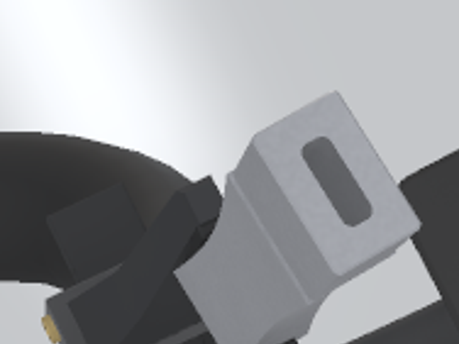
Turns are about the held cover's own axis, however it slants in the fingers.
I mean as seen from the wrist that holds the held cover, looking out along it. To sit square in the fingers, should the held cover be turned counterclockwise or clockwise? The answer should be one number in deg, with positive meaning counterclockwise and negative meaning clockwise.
5
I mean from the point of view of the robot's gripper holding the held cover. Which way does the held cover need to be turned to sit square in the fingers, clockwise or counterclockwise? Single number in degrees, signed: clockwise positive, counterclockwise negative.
-5
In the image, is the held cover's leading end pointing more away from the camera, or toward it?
toward
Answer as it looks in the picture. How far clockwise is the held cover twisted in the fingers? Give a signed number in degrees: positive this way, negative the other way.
-5
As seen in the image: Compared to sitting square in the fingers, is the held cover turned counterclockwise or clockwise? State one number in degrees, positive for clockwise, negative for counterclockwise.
-5
